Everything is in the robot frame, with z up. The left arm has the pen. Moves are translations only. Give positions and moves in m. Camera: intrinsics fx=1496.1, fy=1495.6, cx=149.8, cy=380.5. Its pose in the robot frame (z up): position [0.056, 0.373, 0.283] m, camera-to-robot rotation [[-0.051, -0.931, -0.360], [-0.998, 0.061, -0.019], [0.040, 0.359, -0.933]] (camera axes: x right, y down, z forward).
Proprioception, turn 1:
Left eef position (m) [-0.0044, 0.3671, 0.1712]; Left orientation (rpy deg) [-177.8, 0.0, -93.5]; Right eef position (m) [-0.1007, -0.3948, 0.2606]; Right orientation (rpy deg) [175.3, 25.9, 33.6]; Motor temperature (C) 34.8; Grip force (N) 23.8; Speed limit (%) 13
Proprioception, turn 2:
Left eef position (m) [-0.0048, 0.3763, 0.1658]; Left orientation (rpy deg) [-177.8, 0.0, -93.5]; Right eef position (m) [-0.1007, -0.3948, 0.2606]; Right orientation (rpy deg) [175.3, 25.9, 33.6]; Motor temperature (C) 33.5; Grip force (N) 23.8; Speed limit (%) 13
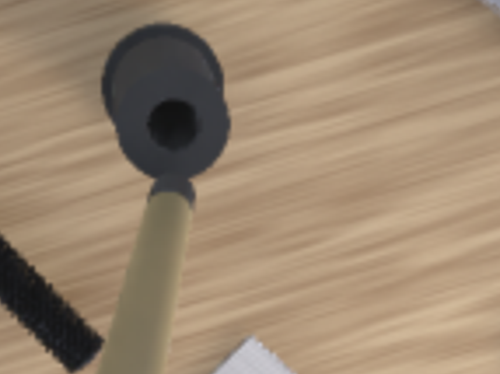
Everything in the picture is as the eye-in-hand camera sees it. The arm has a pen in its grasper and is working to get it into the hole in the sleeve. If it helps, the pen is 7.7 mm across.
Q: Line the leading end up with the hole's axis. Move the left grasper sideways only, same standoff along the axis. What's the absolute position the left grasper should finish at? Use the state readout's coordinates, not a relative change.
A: [0.0066, 0.3757, 0.1658]

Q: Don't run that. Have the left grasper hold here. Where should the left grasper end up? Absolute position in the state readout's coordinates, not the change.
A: [-0.0048, 0.3763, 0.1658]

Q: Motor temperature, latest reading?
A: 33.5 C

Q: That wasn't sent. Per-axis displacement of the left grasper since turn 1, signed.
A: [-0.0004, 0.0092, -0.0054]

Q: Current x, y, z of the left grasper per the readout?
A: [-0.0048, 0.3763, 0.1658]
